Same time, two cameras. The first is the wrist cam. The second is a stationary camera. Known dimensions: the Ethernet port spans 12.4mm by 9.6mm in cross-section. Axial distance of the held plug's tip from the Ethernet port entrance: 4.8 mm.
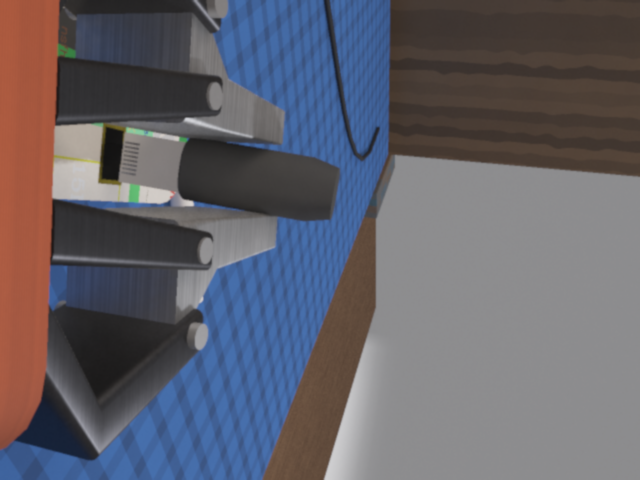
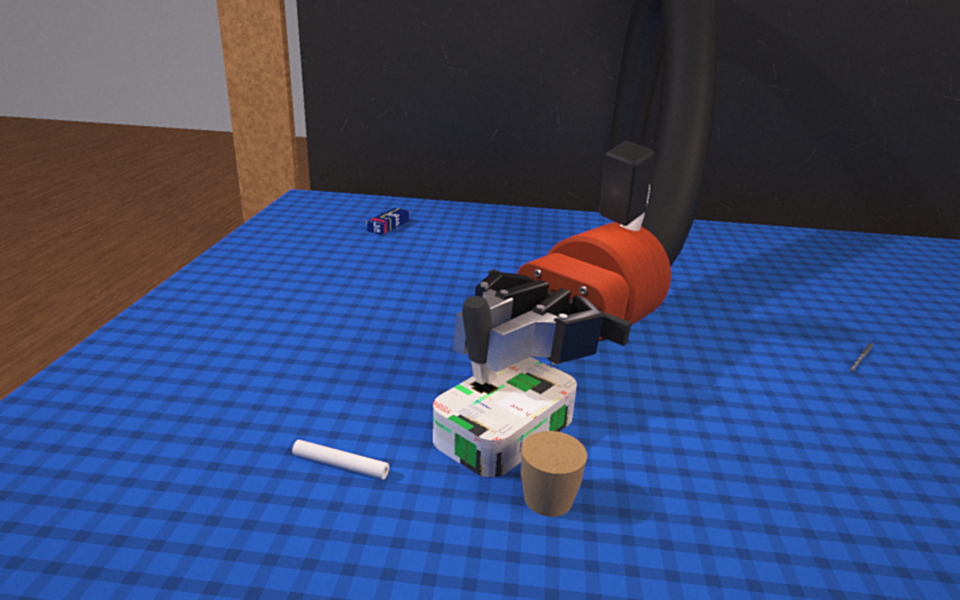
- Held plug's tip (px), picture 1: (127, 157)
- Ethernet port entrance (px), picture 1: (112, 154)
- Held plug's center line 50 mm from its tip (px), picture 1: (334, 193)
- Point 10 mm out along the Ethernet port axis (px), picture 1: (149, 158)
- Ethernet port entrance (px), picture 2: (484, 386)
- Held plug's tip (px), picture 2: (485, 377)
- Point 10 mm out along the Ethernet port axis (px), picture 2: (485, 371)
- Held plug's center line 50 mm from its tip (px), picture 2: (474, 302)
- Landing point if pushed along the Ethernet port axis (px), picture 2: (484, 385)
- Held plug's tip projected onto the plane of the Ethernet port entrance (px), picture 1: (109, 155)
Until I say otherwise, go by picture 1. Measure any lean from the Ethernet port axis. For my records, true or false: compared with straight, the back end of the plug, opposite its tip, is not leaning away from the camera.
False
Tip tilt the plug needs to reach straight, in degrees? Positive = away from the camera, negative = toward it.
+9°
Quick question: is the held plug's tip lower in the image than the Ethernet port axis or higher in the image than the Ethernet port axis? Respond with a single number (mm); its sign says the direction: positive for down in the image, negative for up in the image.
0
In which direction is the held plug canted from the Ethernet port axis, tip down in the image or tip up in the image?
Up
